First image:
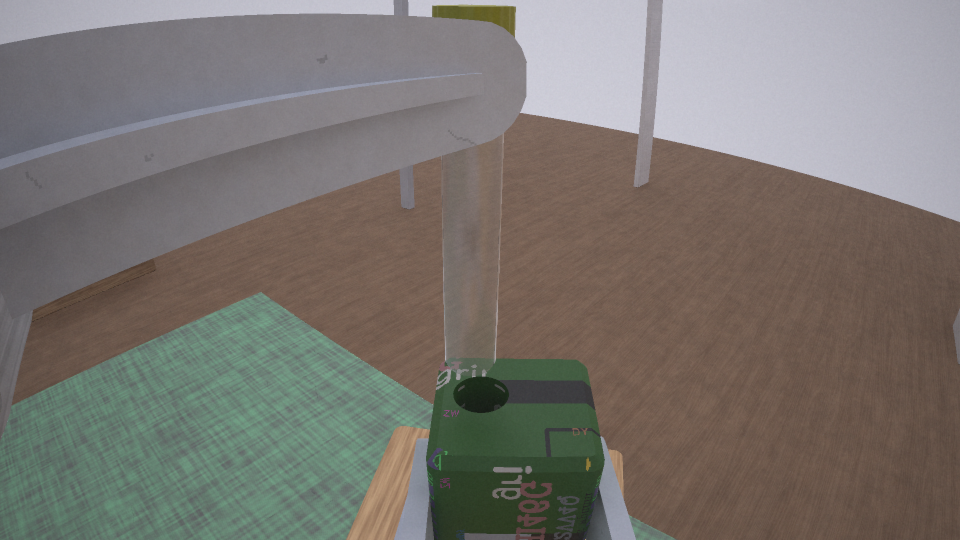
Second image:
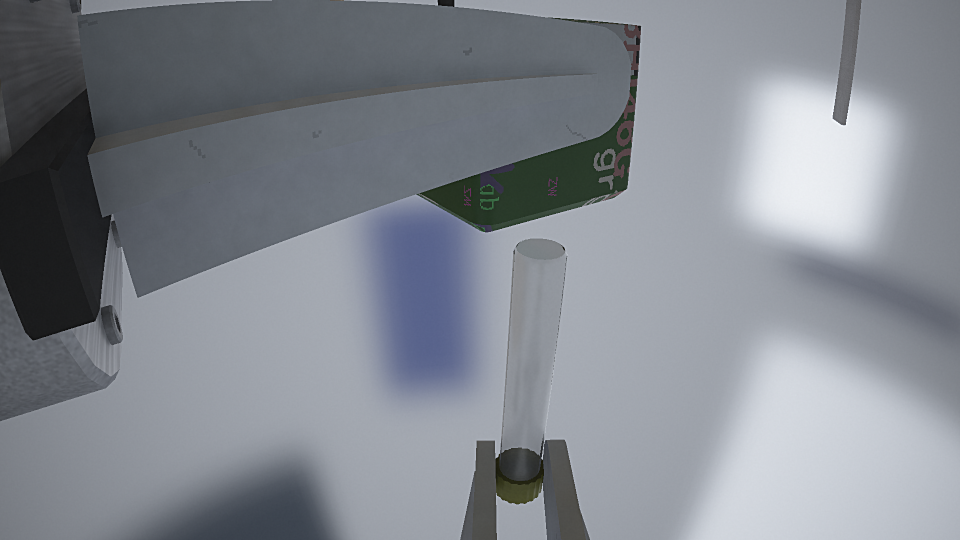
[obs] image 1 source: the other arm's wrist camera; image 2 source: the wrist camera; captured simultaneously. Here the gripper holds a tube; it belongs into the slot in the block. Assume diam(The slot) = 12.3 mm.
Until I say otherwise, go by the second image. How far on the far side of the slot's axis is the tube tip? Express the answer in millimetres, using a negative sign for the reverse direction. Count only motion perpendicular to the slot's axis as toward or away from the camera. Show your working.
The second image: tip at (540, 248), slot at (539, 196)
The first image: tip at (470, 361), slot at (481, 394)
Let g be the gap along the axis, d the offset away from the second image's camera, and s the offset to the right in the second image
s ≈ 0.9 mm
In the second image it looks 9.9 mm out along the axis: 0.94 g - 0.34 d = 9.9
In the first image it looks -2.3 mm across the axis (right is positive): 0.76 d - 0.65 s = -2.3
Solving: g = 9.7 mm, d = -2.3 mm
Final answer: -2.3
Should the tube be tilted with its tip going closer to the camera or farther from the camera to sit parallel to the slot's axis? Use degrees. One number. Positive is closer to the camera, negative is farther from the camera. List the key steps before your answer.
Tip at (540, 248)
50 mm back along its center line: (523, 435)
If it were straight, that would be at (526, 436)
The difference has a component of 0.3 px farther from the camera
At about 2.88 px/mm, that's 0.3 / 2.88 = 0.1 mm
Its back end leans asin(0.1 / 50) = 0° that way
Final answer: 0
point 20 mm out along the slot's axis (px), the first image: (481, 318)
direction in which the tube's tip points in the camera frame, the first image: [-0.01, 0.87, 0.49]
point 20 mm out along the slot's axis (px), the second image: (533, 289)
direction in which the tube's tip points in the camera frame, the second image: [0.02, -0.88, -0.48]
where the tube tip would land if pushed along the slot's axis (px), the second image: (543, 201)
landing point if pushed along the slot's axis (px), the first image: (470, 396)
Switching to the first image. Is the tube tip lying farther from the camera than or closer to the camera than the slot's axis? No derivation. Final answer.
closer
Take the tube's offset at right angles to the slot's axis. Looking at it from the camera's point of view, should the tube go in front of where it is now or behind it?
behind
